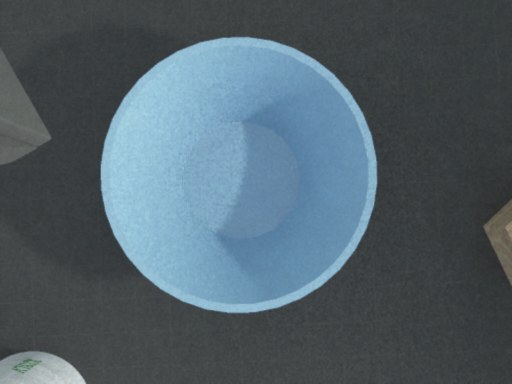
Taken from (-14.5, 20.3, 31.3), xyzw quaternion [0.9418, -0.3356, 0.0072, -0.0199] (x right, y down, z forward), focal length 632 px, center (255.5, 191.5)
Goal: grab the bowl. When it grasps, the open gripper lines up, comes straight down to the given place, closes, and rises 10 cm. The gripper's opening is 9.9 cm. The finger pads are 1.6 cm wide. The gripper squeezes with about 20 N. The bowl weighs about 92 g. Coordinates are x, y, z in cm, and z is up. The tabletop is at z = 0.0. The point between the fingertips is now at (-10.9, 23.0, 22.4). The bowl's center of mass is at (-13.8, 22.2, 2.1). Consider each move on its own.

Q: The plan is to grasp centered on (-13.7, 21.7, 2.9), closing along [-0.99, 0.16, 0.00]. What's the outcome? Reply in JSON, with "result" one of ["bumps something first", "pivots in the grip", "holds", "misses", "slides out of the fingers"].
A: {"result": "bumps something first"}

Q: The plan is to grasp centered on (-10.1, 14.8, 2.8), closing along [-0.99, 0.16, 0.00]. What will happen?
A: A finger hits the bowl on the way in.
